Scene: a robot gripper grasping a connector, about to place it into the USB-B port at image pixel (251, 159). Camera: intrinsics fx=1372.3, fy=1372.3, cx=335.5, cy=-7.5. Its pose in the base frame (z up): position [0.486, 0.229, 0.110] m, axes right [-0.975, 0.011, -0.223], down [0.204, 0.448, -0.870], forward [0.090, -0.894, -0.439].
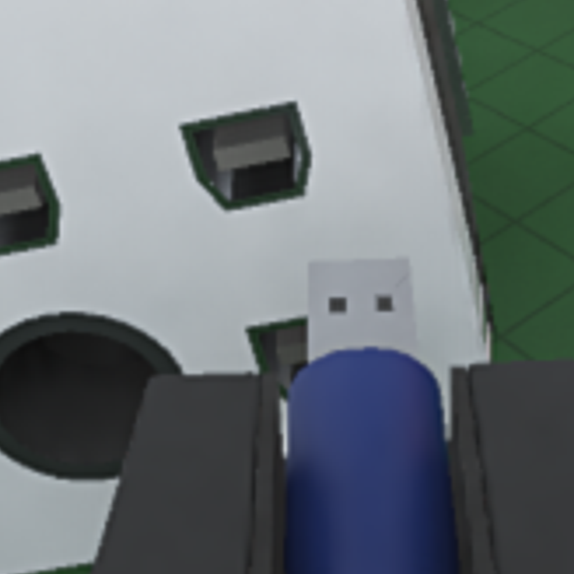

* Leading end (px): (360, 294)
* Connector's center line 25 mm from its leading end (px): (371, 545)
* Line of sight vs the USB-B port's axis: 34°
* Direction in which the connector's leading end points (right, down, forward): [-0.01, -0.45, 0.89]
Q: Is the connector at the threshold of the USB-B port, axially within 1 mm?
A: No
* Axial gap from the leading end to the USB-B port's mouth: 12.2 mm
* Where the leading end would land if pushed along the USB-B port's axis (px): (356, 205)
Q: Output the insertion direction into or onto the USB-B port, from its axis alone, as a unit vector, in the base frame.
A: [0.00, -1.00, 0.00]
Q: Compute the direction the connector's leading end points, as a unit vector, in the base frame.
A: [0.00, -1.00, 0.00]
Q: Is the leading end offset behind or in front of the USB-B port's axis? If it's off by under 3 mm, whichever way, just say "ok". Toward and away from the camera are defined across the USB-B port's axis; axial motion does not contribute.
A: Behind
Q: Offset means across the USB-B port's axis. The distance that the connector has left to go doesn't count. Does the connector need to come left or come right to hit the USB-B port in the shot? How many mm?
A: Left, 9.3 mm
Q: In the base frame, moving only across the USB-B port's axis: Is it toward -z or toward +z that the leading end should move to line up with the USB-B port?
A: +z
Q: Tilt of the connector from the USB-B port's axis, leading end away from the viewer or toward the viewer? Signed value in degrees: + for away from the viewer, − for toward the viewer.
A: 0
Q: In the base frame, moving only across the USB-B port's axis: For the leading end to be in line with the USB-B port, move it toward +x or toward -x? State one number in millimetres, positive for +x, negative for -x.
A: 7.9
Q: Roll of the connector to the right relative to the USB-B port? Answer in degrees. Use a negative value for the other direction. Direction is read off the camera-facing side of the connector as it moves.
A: 10
